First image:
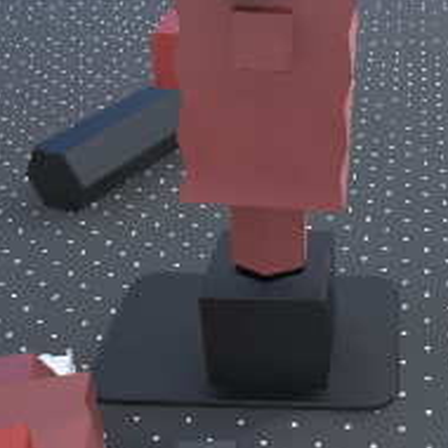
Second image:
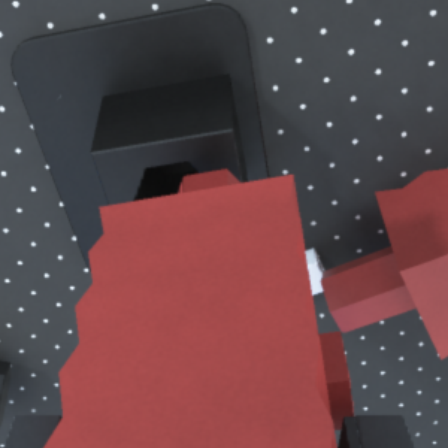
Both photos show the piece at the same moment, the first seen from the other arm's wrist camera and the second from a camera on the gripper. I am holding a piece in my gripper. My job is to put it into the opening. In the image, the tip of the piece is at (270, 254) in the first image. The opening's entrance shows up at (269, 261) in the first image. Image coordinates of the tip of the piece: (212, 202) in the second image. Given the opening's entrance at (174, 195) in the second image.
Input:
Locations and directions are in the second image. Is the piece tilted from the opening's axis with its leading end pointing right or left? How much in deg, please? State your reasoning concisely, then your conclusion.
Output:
Leading end at (212, 202)
50 mm back along its center line: (210, 375)
If it were straight, that would be at (216, 389)
The difference has a component of 6.5 px left
At about 6.39 px/mm, that's 6.5 / 6.39 = 1.0 mm
Its rear end leans asin(1.0 / 50) = 1° that way, so its leading end points right
Answer: right, 1°

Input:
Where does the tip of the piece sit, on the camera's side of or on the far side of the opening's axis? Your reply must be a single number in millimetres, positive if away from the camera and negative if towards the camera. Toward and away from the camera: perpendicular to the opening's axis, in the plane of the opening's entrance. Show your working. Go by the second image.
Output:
The second image: leading end at (212, 202), opening at (174, 195)
The first image: leading end at (270, 254), opening at (269, 261)
Let g be the gap along the axis, d the offset away from the second image's camera, and s the offset to the right in the second image
s ≈ 8.2 mm
In the second image it looks 1.1 mm out along the axis: 0.58 g + 0.81 d - 0.04 s = 1.1
In the first image it looks 1.5 mm out along the axis: 0.85 g + 0.19 d - 0.48 s = 1.5
Solving: g = 7.1 mm, d = -3.4 mm
Answer: -3.4

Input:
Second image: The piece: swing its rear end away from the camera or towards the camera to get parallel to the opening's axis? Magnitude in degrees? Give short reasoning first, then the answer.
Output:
If it were straight, the piece would be seen about 36° from end-on
It's seen about 32° from end-on
Its rear end leans 36 - 32 = 4° towards the camera, so its leading end points away from the camera
Answer: away, 4°

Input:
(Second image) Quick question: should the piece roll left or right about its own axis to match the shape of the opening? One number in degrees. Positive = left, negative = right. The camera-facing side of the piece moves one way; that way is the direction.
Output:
-1
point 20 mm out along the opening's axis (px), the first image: (264, 184)
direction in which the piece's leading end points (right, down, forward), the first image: [-0.05, 0.85, 0.52]
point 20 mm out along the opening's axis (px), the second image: (171, 254)
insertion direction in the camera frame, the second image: [0.01, -0.66, 0.75]
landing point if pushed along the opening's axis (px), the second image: (212, 183)
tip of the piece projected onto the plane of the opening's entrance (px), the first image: (271, 282)

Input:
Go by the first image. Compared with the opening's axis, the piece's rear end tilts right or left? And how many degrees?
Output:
right, 4°

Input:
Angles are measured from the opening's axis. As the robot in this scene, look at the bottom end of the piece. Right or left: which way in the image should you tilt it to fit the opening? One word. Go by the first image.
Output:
right
